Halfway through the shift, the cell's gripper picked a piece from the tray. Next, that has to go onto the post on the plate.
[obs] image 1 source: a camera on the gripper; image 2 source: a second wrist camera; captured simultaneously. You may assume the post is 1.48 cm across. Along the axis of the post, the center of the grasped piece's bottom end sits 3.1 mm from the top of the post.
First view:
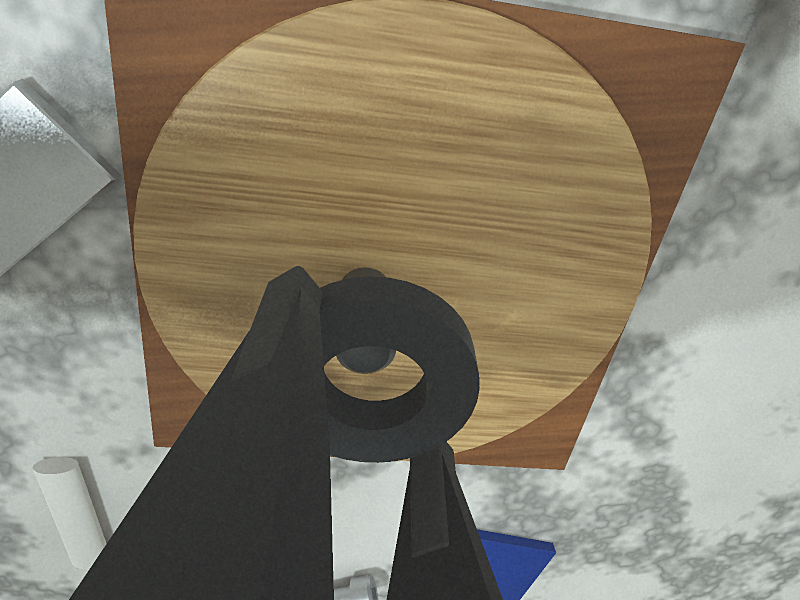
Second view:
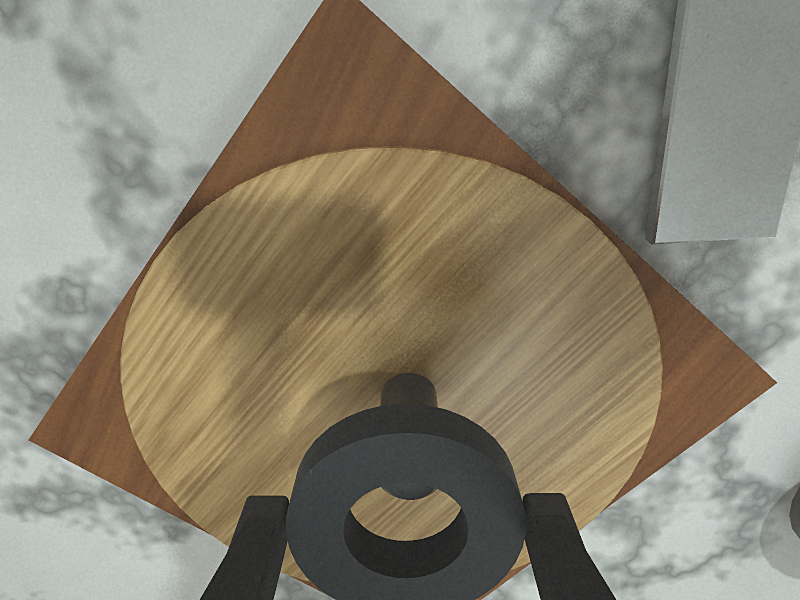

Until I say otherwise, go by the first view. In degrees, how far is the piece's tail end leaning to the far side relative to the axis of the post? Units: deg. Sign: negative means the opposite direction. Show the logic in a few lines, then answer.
If it were straight, the piece would be seen about 38° from end-on
It's seen about 40° from end-on
Its tail end leans 40 - 38 = 2° to the far side, so its leading end points to the near side
Final answer: 2

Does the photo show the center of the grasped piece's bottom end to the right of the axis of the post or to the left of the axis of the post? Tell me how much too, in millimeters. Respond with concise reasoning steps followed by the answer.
Leading end at (374, 362), post at (365, 353)
Gap along the axis ≈ 3.1 mm
Pushed straight on, it lands at (373, 354)
Its miss has a component of 8.2 px right
Scale that way ≈ 4.2 px/mm
Offset = 8.2 / 4.2 = 2.0 mm
Final answer: right, 2.0 mm

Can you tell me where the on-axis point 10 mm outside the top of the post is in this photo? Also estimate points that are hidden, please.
(366, 380)

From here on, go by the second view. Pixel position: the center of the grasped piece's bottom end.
(405, 497)

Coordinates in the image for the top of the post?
(410, 480)

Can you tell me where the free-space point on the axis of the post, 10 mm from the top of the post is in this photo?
(411, 517)

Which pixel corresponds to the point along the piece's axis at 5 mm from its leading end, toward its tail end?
(405, 514)

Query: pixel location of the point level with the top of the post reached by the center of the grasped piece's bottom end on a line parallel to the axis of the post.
(405, 486)

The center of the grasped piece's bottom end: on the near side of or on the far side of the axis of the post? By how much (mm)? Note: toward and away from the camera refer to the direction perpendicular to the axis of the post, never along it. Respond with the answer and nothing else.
far side, 1.6 mm

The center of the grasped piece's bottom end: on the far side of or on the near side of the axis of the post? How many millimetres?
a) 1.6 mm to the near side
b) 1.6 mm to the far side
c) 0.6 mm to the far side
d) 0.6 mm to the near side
b
